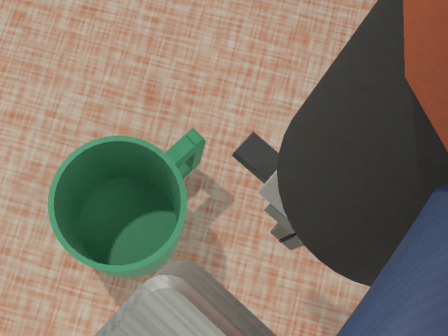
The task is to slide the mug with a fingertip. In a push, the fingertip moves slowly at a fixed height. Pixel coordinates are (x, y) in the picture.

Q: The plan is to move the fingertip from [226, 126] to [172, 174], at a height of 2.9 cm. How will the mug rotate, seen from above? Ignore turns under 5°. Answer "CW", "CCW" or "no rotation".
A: no rotation
